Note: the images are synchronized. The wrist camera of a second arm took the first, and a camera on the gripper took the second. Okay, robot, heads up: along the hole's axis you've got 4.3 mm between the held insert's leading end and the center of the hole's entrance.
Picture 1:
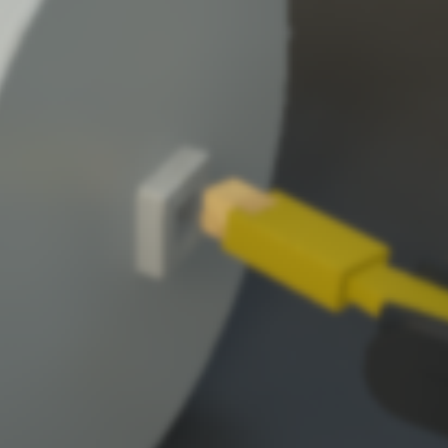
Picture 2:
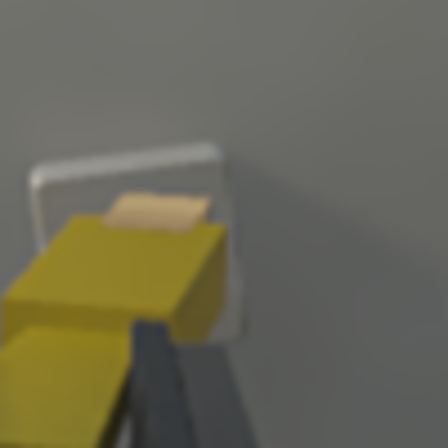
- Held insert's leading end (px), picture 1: (217, 202)
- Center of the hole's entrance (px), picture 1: (186, 216)
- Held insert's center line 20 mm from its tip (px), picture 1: (312, 253)
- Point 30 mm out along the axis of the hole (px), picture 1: (355, 271)
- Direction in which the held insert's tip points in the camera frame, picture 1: [-0.71, -0.31, 0.63]
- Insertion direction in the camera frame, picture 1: [-0.87, -0.22, 0.45]
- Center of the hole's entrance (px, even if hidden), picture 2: (140, 260)
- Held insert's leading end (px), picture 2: (167, 237)
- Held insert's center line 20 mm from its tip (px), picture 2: (114, 310)
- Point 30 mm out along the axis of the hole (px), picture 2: (160, 366)
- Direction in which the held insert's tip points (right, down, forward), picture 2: [0.24, -0.26, 0.93]
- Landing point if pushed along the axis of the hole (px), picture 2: (164, 225)
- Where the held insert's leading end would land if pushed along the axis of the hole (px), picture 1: (193, 195)

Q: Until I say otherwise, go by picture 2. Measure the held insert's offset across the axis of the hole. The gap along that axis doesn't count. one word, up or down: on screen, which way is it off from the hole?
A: up

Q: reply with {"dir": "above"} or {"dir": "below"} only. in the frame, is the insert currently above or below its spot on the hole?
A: {"dir": "above"}

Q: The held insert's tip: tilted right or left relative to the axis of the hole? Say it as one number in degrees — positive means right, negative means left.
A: 14.5

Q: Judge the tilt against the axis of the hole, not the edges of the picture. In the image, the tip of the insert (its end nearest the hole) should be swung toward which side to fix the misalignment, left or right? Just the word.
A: left

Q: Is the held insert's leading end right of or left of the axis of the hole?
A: Right

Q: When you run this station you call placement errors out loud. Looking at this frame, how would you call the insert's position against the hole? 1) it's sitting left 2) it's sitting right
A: 2

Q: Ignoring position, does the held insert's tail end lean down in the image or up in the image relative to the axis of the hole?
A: Down

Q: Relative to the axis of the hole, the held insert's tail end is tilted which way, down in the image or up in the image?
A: Down

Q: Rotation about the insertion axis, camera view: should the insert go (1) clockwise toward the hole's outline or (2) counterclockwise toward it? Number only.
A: 2

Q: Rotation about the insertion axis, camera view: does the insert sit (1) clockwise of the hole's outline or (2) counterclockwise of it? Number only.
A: 1
